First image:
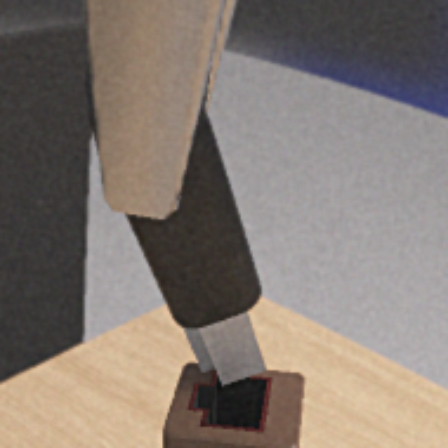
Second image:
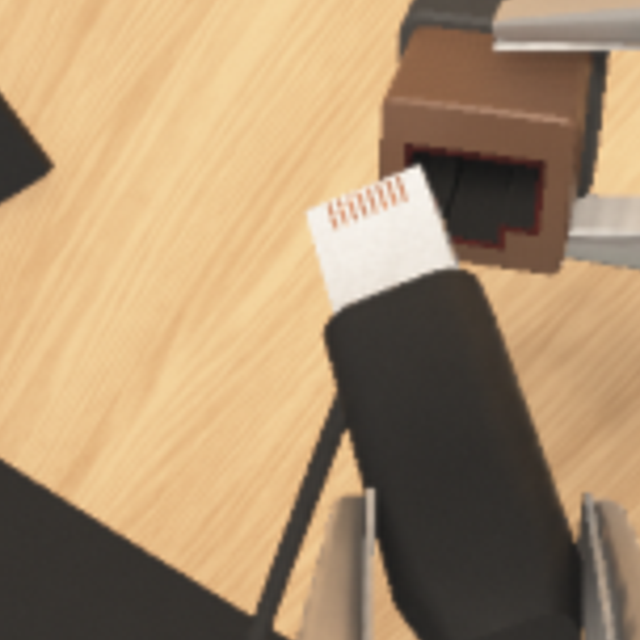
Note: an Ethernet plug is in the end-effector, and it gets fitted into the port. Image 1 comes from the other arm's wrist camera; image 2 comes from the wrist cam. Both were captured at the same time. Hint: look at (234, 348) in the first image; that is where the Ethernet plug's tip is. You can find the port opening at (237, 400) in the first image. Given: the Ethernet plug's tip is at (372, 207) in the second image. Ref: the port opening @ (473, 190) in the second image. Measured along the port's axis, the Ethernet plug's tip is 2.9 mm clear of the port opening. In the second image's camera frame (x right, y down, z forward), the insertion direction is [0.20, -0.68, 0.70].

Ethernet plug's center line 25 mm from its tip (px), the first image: (190, 230)
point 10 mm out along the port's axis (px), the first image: (241, 337)
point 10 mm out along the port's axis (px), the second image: (455, 247)
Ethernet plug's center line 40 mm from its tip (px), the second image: (481, 555)
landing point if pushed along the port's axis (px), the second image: (379, 192)
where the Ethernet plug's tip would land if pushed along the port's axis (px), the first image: (233, 365)
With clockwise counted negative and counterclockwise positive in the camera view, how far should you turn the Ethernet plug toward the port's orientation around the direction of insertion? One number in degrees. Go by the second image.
-19.7°
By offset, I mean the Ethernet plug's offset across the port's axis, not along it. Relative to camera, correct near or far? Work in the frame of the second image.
Near
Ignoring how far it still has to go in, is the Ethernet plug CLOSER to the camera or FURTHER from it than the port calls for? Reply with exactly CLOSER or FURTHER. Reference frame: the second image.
FURTHER
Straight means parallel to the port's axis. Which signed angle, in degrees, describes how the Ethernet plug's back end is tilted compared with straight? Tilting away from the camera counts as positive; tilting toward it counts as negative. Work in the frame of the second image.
+6.0°
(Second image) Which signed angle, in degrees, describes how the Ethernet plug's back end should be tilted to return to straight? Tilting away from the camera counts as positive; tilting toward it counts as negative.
-6.0°
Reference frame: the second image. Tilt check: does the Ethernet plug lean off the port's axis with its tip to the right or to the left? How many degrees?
left, 26.8 degrees
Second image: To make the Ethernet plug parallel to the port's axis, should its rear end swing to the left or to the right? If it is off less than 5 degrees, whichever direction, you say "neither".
left
